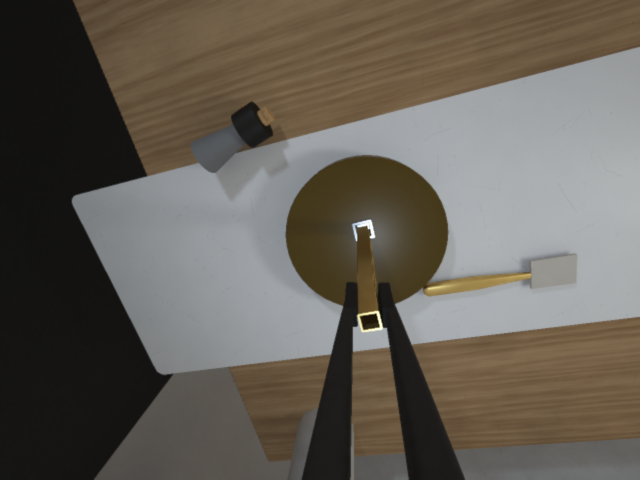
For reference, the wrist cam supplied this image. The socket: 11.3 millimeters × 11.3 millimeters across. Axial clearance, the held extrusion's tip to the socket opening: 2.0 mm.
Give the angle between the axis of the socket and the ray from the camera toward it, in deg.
18°

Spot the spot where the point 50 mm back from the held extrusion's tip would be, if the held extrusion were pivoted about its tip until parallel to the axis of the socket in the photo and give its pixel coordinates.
[364, 252]

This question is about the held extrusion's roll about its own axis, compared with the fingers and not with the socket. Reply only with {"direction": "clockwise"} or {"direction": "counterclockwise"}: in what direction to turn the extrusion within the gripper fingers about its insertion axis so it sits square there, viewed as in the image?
{"direction": "clockwise"}

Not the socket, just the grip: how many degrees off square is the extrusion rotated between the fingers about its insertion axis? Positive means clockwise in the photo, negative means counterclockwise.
-12°

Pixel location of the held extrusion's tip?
[363, 231]

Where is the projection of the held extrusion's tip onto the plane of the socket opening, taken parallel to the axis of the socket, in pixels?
[363, 230]

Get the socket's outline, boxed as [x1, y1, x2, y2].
[355, 223, 370, 237]

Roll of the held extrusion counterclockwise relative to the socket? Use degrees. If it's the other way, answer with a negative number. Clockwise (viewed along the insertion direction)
0

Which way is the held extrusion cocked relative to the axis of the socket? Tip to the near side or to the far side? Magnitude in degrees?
0°

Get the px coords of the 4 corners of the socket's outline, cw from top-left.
[355, 226], [368, 223], [370, 235], [358, 237]

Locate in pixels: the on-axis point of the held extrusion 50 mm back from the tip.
[364, 252]

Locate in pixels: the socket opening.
[363, 230]
